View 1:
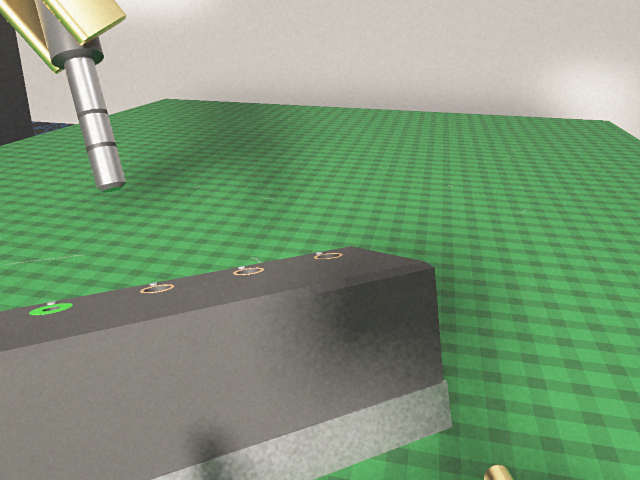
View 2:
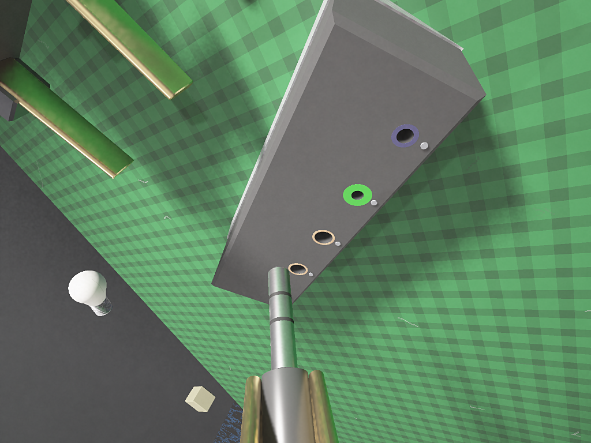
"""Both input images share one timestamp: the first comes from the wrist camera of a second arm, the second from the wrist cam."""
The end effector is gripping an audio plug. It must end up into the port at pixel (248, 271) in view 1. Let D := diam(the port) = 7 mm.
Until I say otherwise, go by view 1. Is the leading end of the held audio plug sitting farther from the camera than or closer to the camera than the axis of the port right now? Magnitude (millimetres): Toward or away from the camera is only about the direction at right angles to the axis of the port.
closer, 23.1 mm

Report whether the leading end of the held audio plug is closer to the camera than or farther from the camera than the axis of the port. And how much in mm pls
closer, 23.1 mm

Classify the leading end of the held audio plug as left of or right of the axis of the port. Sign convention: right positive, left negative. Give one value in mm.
-29.7

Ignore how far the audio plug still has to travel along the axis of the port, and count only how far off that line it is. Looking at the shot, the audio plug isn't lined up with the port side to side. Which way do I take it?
Right

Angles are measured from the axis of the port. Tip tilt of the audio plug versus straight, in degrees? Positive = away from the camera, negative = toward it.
-11°

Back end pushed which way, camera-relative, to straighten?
Toward the camera.

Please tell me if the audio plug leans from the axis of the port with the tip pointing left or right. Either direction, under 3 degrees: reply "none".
right

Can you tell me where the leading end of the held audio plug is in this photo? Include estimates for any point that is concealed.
(112, 189)

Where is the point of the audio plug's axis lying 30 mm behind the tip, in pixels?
(78, 59)

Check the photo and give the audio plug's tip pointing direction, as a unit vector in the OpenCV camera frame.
[0.26, 0.96, -0.03]

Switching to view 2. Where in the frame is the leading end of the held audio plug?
(278, 270)

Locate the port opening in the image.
(298, 269)

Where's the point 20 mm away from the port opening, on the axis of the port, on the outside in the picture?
(291, 310)

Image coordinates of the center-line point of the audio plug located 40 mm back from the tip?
(287, 424)

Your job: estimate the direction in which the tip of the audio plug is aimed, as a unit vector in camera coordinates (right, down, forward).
[-0.09, -0.73, 0.68]

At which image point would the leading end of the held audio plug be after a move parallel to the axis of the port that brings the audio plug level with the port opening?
(291, 207)

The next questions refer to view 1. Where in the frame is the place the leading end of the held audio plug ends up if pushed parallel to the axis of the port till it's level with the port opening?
(131, 308)
